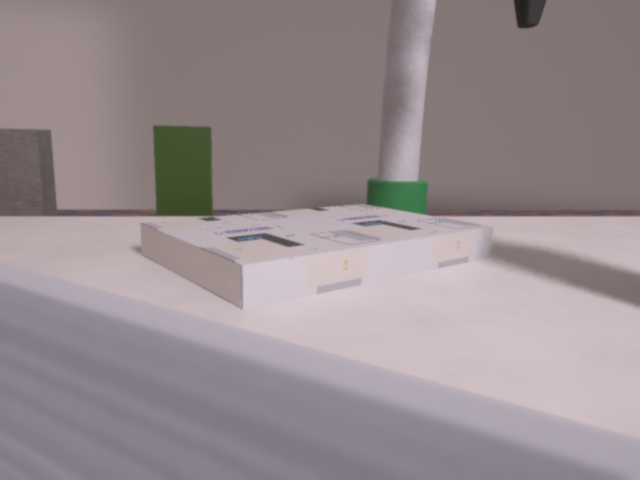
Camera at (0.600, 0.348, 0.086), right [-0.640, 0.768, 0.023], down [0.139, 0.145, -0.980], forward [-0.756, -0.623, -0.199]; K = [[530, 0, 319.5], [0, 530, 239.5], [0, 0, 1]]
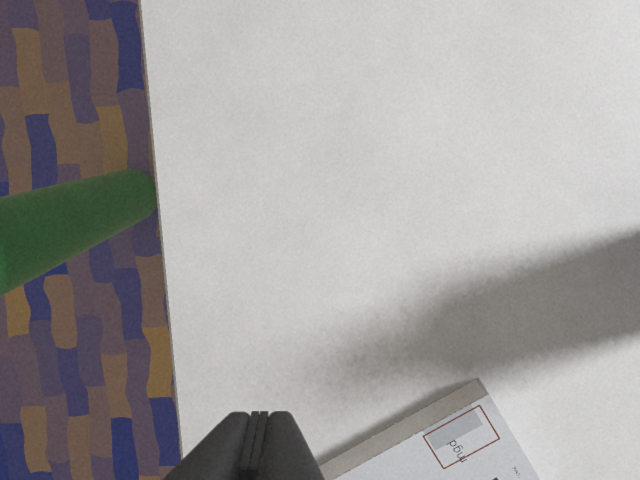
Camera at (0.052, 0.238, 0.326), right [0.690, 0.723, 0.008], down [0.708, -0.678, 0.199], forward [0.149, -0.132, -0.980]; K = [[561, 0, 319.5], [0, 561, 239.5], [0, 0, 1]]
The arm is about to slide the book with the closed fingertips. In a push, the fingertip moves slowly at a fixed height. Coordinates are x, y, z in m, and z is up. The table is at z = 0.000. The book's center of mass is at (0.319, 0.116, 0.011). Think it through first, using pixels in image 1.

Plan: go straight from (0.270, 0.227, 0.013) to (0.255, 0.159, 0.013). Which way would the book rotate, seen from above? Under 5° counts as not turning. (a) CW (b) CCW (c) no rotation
Center of mass: (320, 240)
Path: (503, 252) to (420, 235)
Looking along the push, its line passes 0.072 m right of the center of mass.
Pushing on the right turns it counterclockwise.
Answer: b
